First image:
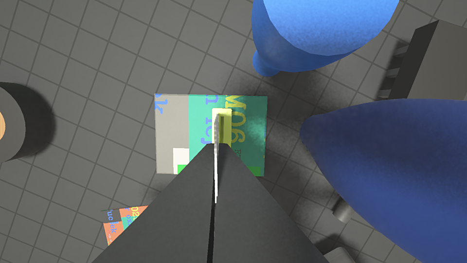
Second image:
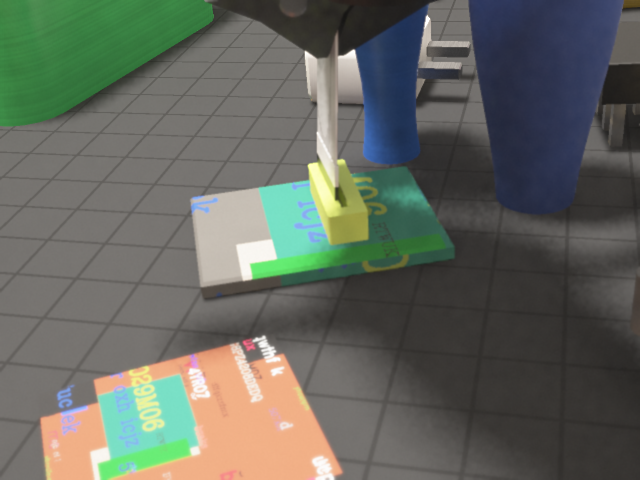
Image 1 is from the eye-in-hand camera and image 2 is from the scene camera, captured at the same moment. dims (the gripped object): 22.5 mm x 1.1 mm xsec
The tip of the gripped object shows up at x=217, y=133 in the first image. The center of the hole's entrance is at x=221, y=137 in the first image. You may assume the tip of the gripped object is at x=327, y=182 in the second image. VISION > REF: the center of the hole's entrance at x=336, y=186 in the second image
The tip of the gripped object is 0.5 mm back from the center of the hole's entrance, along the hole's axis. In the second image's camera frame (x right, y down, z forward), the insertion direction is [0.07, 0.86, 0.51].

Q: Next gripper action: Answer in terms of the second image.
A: Swing the gripped object's back end 4° left, pivoting on its tip. Move the gripped object 2.3 mm right and 2.1 mm to the near side. Then slide it straight in.
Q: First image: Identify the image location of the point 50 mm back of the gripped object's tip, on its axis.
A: x=216, y=156
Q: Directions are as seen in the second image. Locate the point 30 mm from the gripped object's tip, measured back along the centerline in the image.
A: x=327, y=77
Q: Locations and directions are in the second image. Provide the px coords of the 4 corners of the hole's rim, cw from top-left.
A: x=325, y=168, x=331, y=167, x=348, y=205, x=341, y=206
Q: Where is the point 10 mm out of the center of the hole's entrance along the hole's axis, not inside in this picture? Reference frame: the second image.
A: x=333, y=153
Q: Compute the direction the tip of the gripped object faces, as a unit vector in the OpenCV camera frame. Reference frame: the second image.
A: [0.01, 0.87, 0.50]
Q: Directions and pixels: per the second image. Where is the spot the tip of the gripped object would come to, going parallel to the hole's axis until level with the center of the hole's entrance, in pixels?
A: x=327, y=183
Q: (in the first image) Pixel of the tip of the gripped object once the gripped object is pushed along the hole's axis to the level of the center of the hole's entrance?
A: x=217, y=133
